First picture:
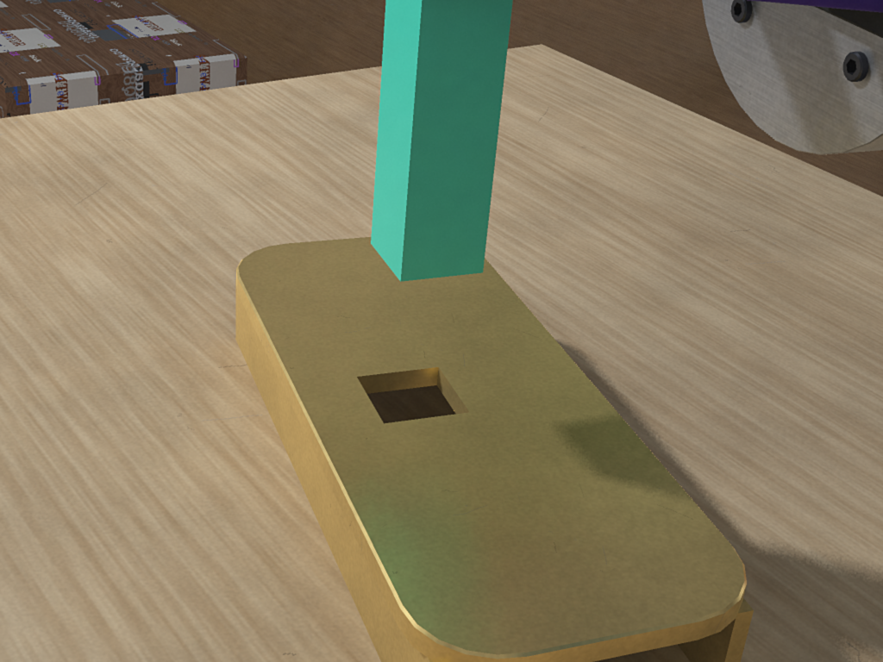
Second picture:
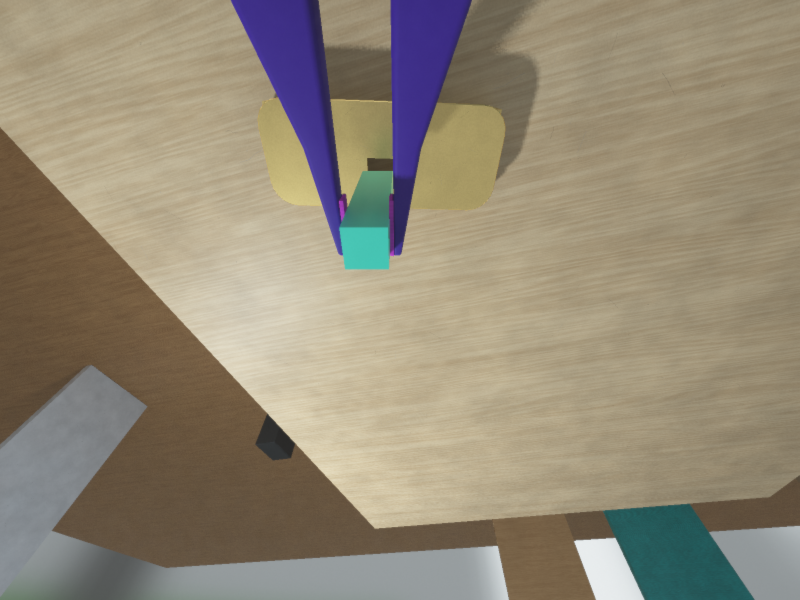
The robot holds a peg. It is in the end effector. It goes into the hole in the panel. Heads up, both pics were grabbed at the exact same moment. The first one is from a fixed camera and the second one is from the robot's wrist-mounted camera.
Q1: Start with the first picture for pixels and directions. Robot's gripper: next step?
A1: It's lined up and straight, so slide it straight in.
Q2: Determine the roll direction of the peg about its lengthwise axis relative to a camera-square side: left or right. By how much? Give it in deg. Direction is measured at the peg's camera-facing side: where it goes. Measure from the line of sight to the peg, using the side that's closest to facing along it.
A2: right, 24 degrees
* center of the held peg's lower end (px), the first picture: [426, 257]
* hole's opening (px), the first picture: [412, 394]
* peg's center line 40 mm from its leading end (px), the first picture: [445, 27]
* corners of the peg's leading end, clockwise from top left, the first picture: [370, 243], [449, 235], [483, 272], [400, 281]
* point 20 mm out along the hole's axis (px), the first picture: [420, 296]
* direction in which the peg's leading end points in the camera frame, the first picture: [-0.08, 0.87, 0.48]
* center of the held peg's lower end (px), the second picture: [378, 186]
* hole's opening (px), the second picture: [381, 173]
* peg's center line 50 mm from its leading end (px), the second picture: [370, 226]
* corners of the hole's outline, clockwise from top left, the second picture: [366, 157], [395, 158], [394, 188], [368, 187]
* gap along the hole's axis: 27 mm
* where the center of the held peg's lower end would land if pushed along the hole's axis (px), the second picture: [381, 172]
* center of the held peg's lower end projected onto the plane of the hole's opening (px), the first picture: [414, 393]
